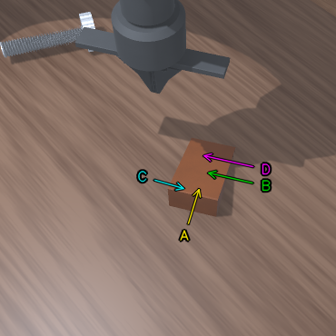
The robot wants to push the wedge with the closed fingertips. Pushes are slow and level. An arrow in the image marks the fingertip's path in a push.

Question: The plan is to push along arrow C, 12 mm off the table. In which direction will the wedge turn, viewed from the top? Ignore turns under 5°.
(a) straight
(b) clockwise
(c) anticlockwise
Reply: c
